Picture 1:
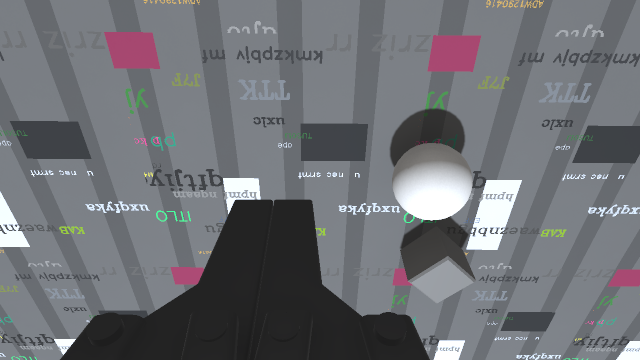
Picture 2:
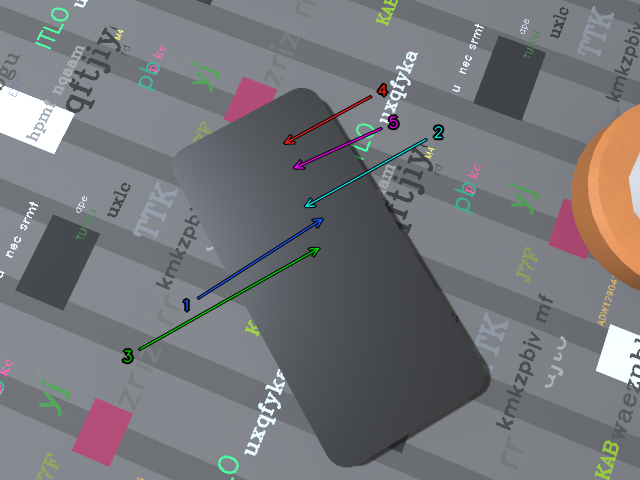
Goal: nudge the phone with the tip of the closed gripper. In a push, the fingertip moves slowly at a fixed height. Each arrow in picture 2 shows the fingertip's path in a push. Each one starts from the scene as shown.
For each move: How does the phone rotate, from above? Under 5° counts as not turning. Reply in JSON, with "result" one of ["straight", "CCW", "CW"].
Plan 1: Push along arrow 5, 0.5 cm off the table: {"result": "CCW"}
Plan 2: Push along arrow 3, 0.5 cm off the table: {"result": "CW"}
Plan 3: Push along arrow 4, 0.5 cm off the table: {"result": "CCW"}
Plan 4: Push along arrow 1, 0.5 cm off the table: {"result": "CW"}
